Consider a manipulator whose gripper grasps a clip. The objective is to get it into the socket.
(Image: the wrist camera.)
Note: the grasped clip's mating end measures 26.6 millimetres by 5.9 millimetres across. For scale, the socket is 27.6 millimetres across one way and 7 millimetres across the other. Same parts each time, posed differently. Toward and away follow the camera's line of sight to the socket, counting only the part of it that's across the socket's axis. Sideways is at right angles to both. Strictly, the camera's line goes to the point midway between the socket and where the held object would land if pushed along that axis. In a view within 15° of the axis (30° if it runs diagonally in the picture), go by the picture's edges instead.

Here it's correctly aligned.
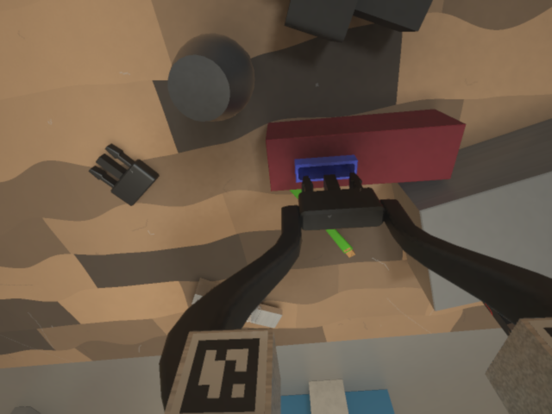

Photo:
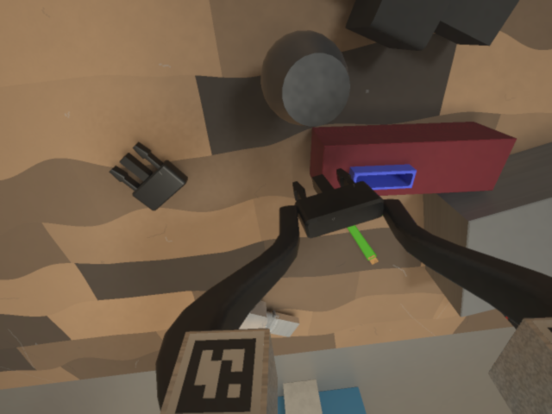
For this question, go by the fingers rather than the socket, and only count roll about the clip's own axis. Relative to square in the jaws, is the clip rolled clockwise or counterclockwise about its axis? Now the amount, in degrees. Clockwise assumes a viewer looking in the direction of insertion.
8 degrees counterclockwise

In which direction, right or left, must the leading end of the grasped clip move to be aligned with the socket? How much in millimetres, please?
25.0 mm right

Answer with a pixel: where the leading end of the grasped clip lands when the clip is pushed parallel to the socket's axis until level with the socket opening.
(317, 179)

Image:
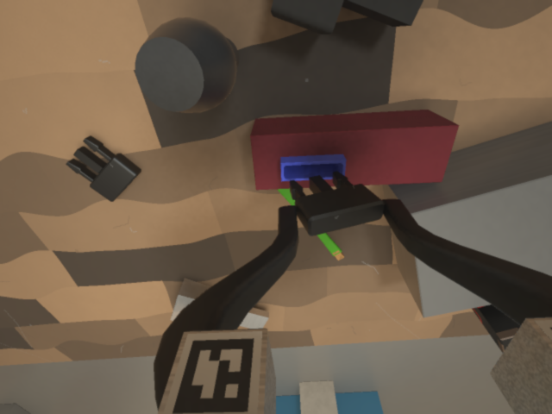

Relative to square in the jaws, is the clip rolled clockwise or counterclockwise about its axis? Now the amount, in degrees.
0 degrees

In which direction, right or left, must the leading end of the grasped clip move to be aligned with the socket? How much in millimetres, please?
0.7 mm right

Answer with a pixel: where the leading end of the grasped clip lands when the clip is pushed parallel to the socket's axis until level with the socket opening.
(313, 177)

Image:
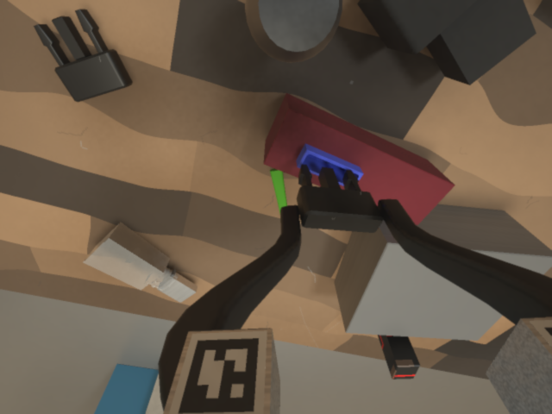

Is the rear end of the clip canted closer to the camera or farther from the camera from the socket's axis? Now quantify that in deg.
9 degrees farther

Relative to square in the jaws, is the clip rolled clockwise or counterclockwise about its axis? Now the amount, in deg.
15 degrees clockwise

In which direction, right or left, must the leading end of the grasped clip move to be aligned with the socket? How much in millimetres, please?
2.6 mm right

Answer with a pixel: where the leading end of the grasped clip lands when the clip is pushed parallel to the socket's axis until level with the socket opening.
(324, 169)

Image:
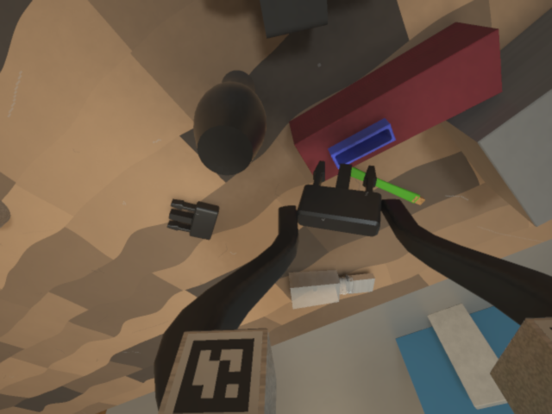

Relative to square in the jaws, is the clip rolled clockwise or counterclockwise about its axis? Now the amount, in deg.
1 degree counterclockwise

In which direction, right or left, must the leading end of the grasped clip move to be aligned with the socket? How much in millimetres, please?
11.1 mm right

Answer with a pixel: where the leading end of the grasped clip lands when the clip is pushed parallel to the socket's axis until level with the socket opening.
(337, 152)

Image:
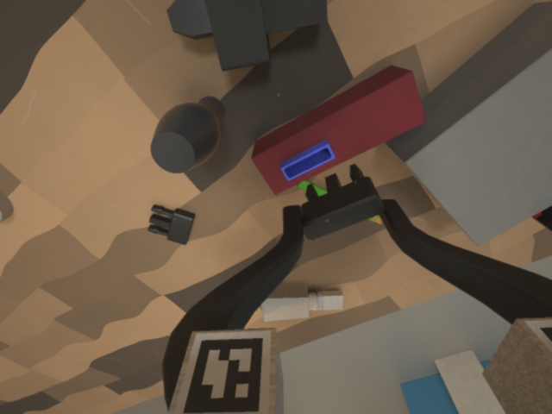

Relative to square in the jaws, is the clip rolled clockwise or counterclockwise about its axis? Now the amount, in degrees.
25 degrees counterclockwise

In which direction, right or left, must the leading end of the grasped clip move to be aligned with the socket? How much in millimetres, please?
9.9 mm left

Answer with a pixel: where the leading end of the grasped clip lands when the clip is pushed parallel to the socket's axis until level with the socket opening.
(324, 155)

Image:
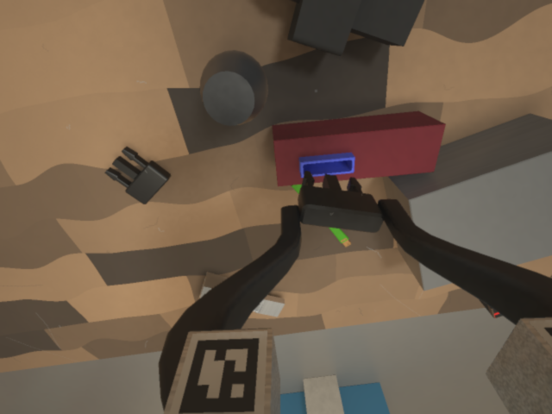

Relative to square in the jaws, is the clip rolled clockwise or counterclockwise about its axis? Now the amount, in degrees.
13 degrees clockwise

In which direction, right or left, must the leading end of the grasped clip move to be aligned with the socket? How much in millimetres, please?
1.9 mm right

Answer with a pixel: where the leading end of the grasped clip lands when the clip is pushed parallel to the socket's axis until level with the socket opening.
(319, 158)
